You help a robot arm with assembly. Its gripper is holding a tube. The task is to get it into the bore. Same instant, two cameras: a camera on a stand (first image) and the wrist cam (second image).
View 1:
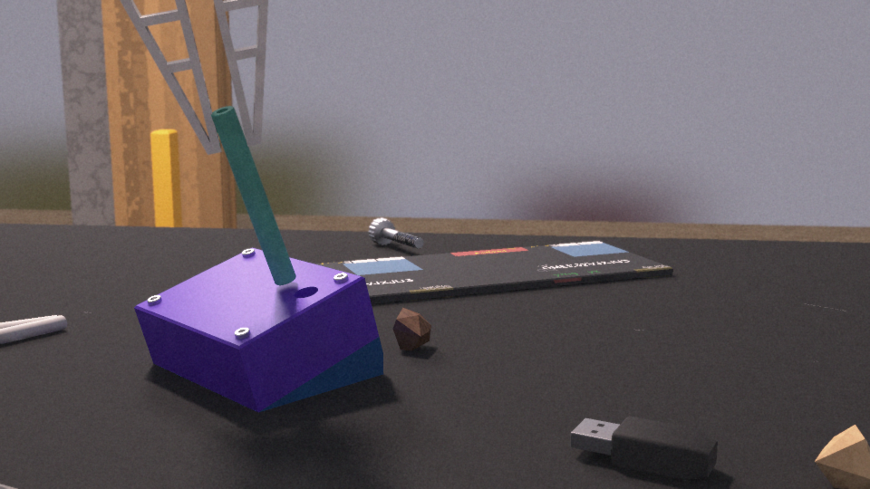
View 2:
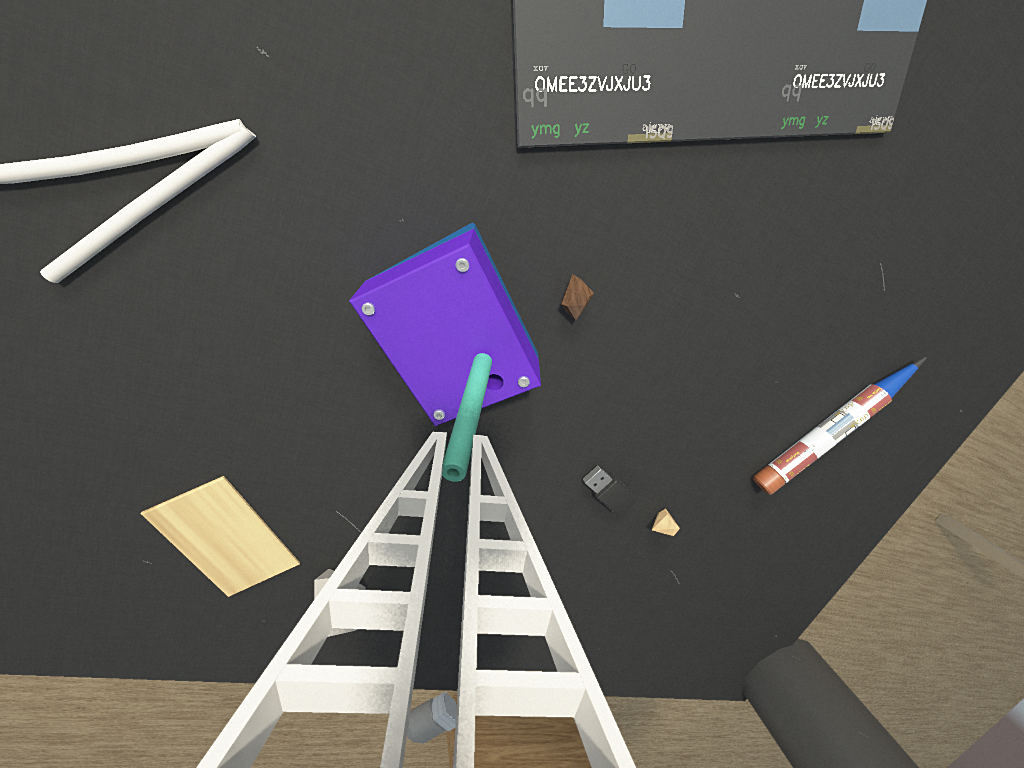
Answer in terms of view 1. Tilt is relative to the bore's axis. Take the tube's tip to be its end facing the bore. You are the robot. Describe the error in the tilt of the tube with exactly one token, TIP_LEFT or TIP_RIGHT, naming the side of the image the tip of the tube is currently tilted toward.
TIP_RIGHT

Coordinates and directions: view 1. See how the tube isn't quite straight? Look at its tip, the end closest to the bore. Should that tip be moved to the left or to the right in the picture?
Left

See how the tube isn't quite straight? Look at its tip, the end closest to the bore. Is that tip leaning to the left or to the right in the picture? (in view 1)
Right

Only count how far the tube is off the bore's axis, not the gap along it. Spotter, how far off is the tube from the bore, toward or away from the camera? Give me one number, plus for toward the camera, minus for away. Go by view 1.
-10.5 mm

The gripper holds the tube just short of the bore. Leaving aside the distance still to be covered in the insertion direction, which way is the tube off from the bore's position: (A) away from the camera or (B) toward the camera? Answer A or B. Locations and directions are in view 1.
A

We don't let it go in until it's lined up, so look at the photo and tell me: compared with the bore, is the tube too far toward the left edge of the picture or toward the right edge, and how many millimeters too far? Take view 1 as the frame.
Toward the left edge, 5.4 mm

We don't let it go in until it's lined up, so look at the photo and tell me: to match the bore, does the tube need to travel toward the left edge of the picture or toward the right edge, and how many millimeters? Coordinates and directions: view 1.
Toward the right edge, 5.4 mm

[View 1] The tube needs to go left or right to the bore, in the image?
Right

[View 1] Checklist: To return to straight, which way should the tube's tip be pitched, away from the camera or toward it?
The tip should be pitched 3.5° toward the camera.
